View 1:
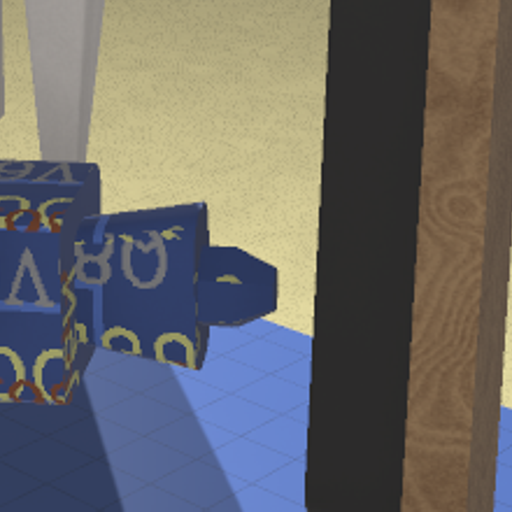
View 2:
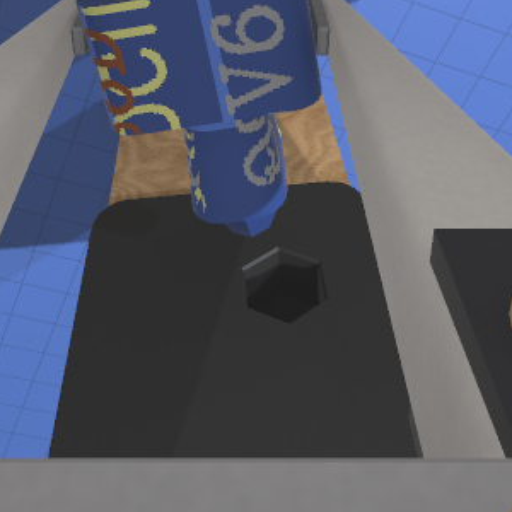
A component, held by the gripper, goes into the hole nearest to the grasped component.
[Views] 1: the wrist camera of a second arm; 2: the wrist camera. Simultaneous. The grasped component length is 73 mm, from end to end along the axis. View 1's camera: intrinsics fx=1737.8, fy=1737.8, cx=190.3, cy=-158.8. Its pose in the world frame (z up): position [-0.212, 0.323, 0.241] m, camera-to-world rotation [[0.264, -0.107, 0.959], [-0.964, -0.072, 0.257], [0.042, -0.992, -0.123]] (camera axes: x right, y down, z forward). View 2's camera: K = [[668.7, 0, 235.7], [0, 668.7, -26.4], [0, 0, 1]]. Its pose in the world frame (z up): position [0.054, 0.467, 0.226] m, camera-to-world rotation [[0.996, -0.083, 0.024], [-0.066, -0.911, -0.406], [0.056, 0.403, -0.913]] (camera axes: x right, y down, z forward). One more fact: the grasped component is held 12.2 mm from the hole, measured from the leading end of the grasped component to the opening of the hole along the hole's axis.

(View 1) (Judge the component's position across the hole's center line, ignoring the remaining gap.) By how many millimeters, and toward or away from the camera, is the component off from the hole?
3.5 mm toward the camera.

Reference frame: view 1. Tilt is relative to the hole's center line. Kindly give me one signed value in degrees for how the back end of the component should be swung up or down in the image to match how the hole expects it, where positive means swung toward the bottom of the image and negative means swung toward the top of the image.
-5°

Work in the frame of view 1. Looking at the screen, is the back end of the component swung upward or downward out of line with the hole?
downward

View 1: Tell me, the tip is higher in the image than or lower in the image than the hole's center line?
lower

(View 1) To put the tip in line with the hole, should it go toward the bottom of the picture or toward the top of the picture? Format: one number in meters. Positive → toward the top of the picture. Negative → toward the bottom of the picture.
+0.0047

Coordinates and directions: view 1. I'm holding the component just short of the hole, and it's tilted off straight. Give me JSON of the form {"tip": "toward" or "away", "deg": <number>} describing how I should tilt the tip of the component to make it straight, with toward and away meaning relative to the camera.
{"tip": "toward", "deg": 5}

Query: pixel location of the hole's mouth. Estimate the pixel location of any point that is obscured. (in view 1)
(356, 270)

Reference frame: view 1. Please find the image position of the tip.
(275, 289)

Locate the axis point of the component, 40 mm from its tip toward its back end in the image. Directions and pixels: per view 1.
(37, 277)

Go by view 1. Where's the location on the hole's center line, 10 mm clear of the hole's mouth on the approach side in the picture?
(296, 262)

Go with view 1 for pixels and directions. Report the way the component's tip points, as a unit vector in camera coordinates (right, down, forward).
[0.99, 0.01, -0.16]

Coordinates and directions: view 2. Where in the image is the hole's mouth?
(283, 283)

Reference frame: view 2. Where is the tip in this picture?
(251, 222)

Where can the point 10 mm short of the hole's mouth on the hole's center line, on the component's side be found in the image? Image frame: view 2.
(281, 242)

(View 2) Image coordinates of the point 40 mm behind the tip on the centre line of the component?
(208, 24)

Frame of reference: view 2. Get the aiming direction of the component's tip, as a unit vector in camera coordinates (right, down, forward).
[0.18, 0.92, 0.36]

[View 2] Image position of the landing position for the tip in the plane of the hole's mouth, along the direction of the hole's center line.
(254, 271)

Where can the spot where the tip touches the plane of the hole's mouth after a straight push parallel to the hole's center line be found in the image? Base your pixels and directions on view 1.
(349, 299)

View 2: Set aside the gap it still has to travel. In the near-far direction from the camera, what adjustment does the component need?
Move it nearer the camera.

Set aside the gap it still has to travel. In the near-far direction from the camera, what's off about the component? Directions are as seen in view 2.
It's too far from the camera.
